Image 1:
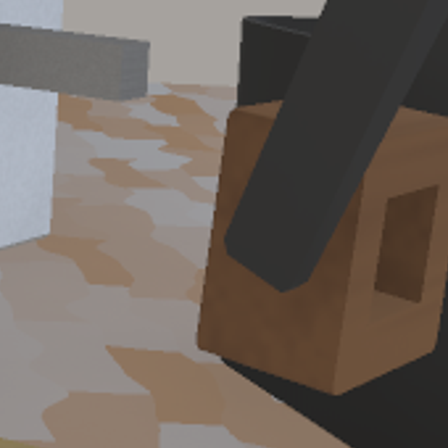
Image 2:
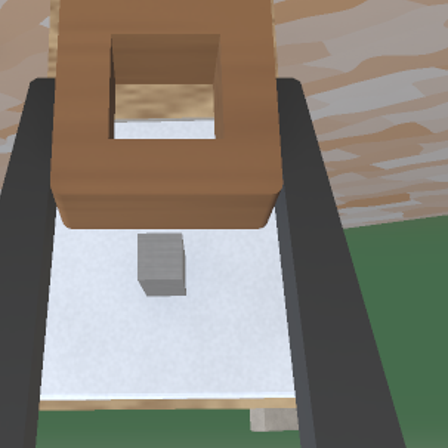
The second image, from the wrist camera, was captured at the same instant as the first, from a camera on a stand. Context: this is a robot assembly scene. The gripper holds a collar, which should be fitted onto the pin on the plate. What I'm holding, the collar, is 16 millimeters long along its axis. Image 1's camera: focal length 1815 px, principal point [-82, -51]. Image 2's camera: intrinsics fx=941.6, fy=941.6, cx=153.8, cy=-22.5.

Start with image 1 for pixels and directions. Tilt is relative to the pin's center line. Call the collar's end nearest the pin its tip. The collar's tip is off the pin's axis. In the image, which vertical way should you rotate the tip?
Down
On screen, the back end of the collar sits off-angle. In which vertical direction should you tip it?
Up
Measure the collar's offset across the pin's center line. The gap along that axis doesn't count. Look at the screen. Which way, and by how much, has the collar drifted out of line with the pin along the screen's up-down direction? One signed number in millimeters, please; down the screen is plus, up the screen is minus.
+13.4 mm
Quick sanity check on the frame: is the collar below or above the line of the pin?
Below
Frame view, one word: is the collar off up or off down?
down
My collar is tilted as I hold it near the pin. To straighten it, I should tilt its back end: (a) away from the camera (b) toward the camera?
a
